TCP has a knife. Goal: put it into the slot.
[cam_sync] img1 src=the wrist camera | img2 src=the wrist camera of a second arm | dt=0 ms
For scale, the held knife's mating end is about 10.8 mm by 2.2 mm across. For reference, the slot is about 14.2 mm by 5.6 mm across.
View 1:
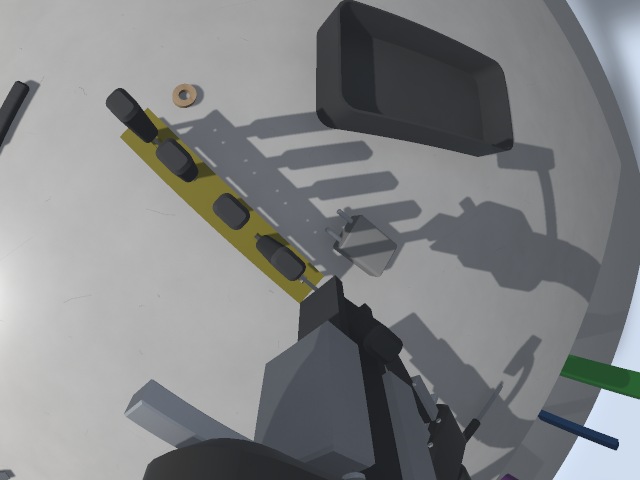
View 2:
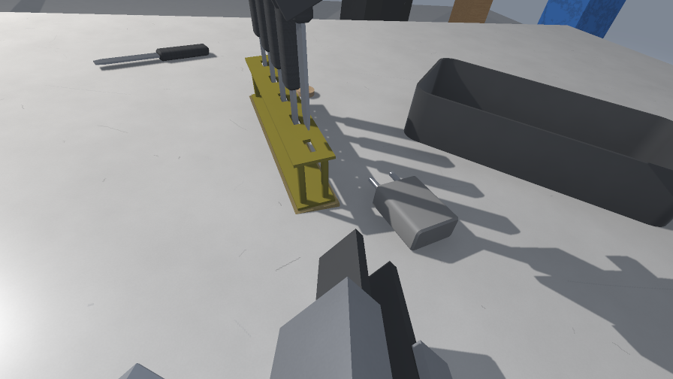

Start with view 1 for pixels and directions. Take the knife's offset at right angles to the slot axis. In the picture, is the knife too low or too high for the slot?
It's too high in the picture.
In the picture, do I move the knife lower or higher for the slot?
Move it lower in the picture.
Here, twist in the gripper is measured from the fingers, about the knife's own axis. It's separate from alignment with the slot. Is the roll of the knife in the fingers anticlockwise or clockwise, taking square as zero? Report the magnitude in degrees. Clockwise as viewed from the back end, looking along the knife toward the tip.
0°
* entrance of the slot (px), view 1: (298, 274)
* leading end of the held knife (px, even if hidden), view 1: (298, 274)
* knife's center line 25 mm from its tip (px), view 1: (308, 283)
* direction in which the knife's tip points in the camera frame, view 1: [-0.31, -0.11, 0.95]
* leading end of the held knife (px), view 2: (306, 126)
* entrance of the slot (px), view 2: (309, 145)
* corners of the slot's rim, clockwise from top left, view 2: (302, 140), (310, 138), (317, 150), (308, 152)
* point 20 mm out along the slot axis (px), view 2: (308, 118)
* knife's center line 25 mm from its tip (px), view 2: (304, 89)
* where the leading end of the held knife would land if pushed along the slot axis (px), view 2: (307, 142)
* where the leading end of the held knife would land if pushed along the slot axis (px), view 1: (293, 270)
